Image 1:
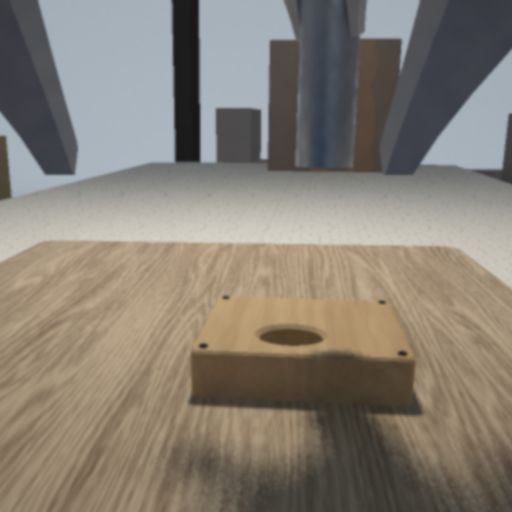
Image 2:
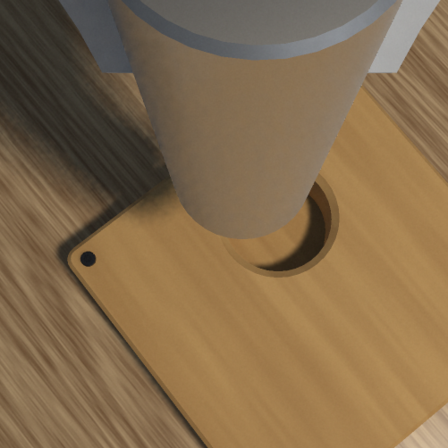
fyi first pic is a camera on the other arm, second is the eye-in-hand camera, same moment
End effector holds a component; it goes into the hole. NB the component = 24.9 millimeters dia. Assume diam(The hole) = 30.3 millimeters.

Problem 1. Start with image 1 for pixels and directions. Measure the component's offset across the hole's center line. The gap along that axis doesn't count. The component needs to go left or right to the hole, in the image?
Left

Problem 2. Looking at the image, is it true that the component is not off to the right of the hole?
No

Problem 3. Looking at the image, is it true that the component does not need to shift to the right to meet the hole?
Yes

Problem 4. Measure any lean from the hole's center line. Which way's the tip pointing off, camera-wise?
Toward the camera.

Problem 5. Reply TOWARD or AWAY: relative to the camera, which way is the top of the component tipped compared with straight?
AWAY
